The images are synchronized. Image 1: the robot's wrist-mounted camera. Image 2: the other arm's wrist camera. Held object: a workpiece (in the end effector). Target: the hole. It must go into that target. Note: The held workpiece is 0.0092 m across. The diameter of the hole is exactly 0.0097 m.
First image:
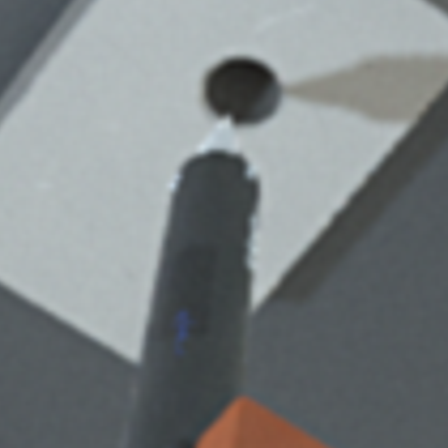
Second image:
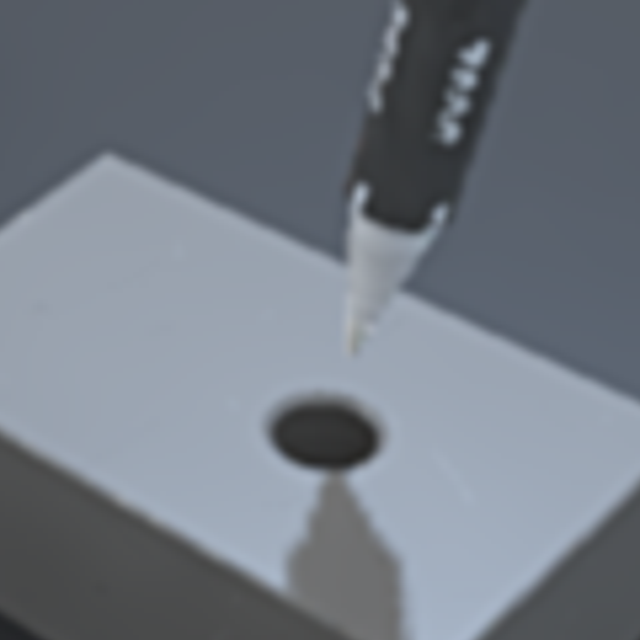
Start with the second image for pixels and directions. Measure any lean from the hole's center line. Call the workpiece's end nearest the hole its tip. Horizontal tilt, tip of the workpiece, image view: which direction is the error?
Left

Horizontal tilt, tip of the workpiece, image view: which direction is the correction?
Right

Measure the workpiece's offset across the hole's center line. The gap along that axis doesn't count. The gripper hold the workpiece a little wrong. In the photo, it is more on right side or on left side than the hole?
Right side

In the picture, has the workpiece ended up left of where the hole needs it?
No

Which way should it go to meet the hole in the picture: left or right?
Left

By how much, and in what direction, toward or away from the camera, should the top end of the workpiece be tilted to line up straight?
5° away from the camera
